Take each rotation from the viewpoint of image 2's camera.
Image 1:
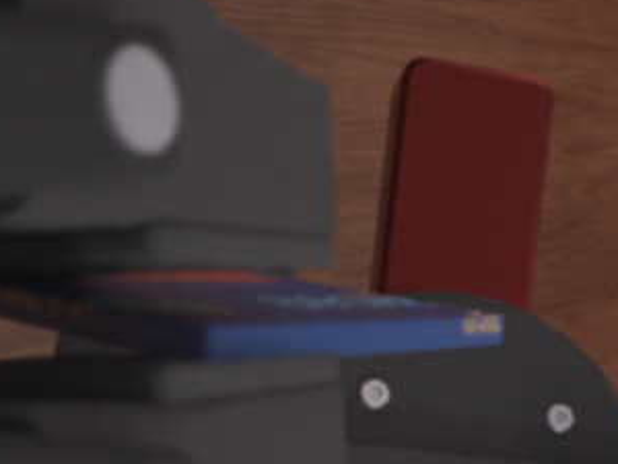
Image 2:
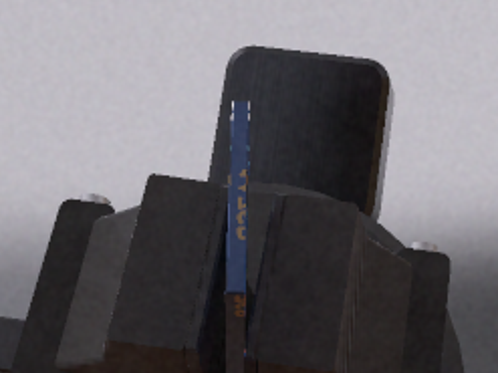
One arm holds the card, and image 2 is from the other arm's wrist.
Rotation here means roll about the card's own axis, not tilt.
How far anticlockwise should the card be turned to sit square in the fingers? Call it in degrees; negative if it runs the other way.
-10
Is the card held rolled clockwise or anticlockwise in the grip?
Anticlockwise
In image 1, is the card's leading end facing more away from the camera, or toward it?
Away
